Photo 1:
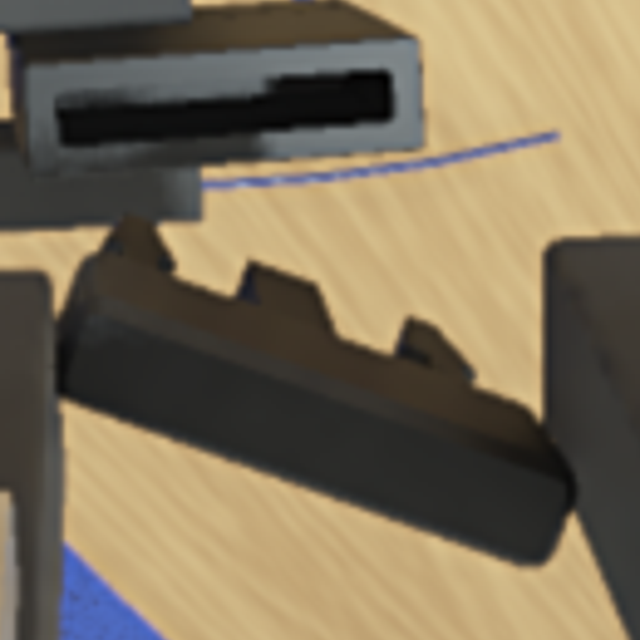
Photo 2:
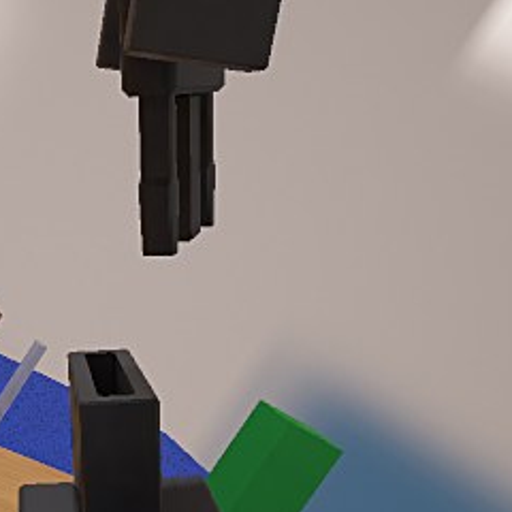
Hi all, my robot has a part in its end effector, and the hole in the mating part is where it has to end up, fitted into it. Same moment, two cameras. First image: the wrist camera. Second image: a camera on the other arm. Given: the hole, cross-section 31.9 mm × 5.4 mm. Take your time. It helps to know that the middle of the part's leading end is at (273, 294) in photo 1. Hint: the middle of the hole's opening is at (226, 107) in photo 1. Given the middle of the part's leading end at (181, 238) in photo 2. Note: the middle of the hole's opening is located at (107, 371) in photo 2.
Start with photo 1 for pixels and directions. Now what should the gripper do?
Swing the part's rear end 6° to the right, pivoting on its leading end. Twist it 23° anticlockwise, as seen from its rear end. Shift the part 0.7 mm to the left and 12.1 mm toward the top of the picture. Then slide it straight in.
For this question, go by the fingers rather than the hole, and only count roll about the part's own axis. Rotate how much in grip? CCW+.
+23°
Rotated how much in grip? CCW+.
-23°
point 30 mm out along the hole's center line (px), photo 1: (287, 172)
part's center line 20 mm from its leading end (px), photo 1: (294, 365)
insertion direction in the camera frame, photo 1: [-0.09, -0.04, 0.99]
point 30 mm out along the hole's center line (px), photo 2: (99, 178)
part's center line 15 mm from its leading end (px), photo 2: (179, 138)
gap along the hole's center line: 20.2 mm
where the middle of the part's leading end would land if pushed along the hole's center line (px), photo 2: (184, 367)
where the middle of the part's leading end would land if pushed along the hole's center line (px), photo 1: (233, 237)
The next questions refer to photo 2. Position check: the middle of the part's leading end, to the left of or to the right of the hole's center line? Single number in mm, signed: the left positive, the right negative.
-12.1
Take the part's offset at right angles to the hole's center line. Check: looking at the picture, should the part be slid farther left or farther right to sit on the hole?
Farther left
